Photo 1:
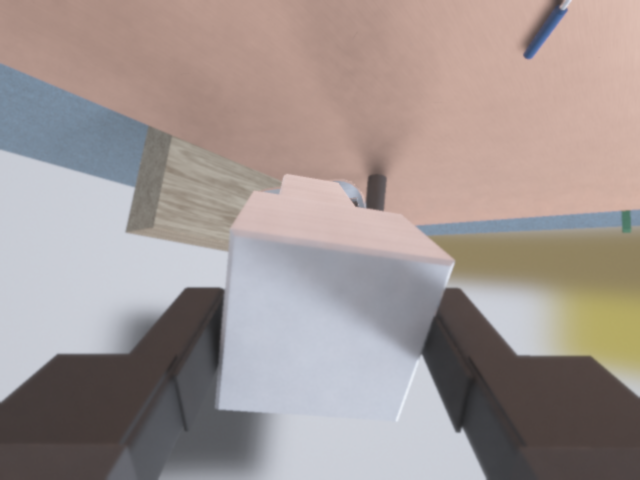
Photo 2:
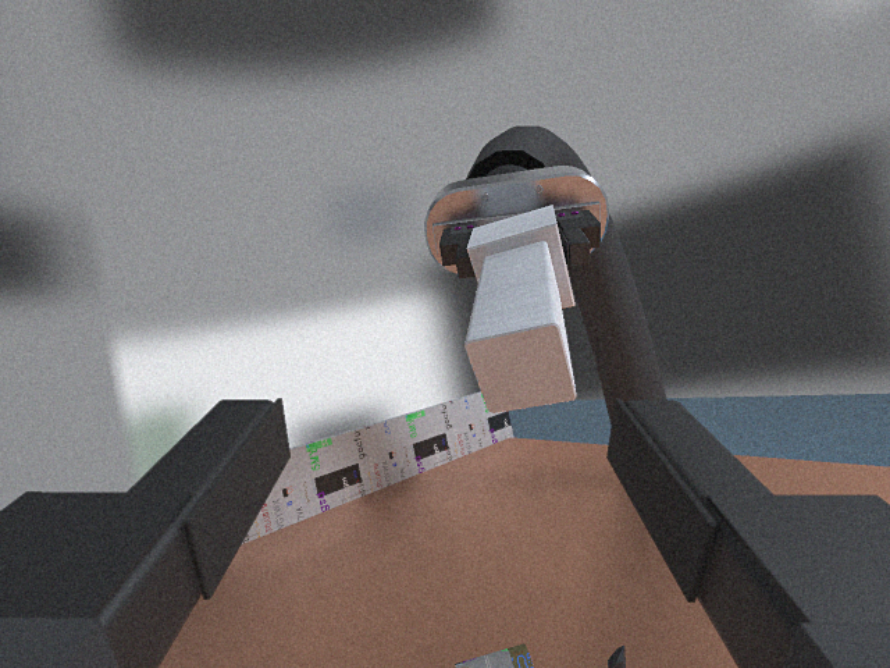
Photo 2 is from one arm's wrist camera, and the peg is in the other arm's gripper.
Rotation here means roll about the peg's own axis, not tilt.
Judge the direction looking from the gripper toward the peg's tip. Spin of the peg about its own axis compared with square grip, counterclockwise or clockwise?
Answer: clockwise
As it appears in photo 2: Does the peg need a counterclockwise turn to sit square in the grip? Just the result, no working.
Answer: no
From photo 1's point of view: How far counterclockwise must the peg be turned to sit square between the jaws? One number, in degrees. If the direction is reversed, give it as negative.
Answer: 10
